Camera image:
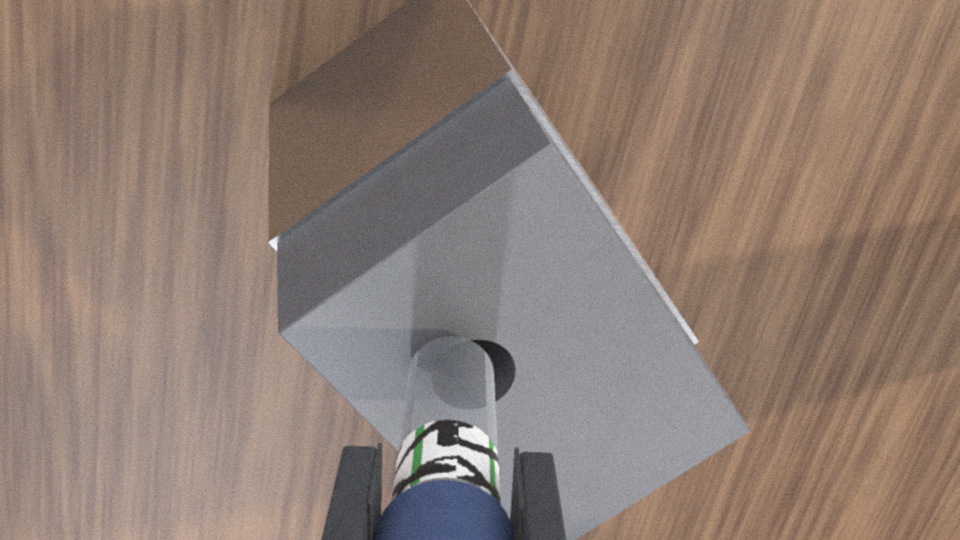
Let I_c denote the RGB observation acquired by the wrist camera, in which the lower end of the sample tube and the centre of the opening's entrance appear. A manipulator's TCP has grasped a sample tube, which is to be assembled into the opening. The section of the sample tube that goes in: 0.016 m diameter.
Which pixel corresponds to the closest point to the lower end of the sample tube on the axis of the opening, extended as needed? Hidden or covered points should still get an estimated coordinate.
[477, 385]
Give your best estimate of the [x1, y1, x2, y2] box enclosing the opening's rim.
[432, 339, 515, 409]
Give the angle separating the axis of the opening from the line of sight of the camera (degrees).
37
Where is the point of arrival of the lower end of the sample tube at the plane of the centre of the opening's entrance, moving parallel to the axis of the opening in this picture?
[448, 362]
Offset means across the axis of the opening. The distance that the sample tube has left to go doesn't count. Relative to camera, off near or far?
Near
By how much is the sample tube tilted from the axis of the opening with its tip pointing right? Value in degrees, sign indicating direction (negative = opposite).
7
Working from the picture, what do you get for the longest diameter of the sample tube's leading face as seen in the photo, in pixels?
76
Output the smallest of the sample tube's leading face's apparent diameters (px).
69
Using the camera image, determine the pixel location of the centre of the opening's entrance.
[474, 375]
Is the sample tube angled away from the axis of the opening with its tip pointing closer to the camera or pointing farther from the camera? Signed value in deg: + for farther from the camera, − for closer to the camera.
12
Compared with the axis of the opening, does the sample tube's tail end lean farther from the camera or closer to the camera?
closer
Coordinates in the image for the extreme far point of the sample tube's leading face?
[459, 406]
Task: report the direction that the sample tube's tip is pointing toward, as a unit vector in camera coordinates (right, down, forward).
[-0.01, -0.33, 0.94]
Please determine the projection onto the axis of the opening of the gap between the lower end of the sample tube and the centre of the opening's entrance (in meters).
0.004
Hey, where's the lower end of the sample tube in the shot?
[451, 373]
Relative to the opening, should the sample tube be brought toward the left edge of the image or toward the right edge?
It should be brought toward the right edge.
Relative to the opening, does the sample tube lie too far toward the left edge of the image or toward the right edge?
It lies too far toward the left edge.
